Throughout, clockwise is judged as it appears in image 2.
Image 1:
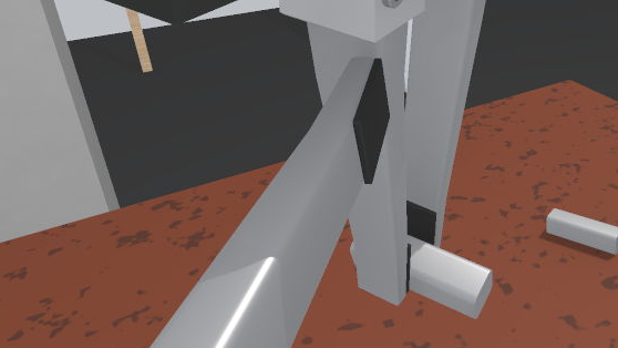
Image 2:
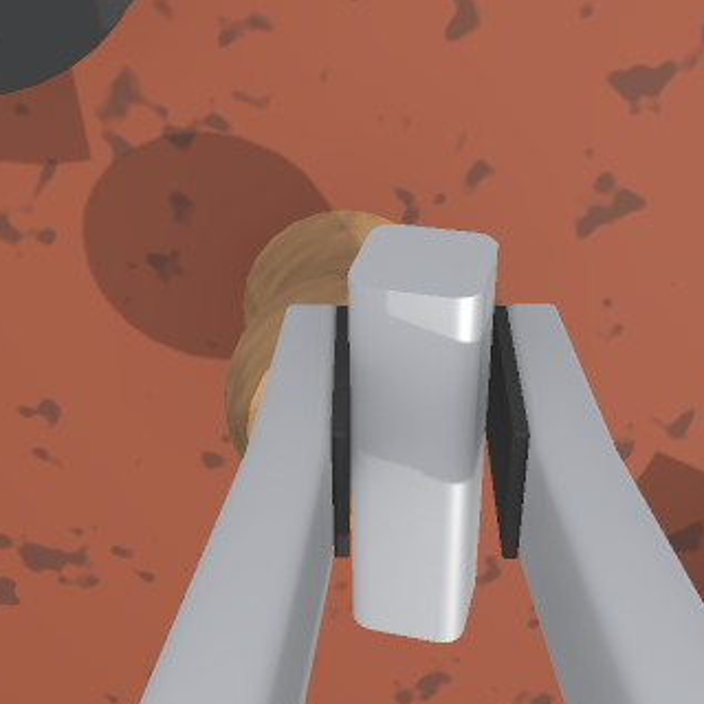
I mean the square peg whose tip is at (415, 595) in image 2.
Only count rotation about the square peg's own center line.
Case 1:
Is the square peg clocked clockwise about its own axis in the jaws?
Yes
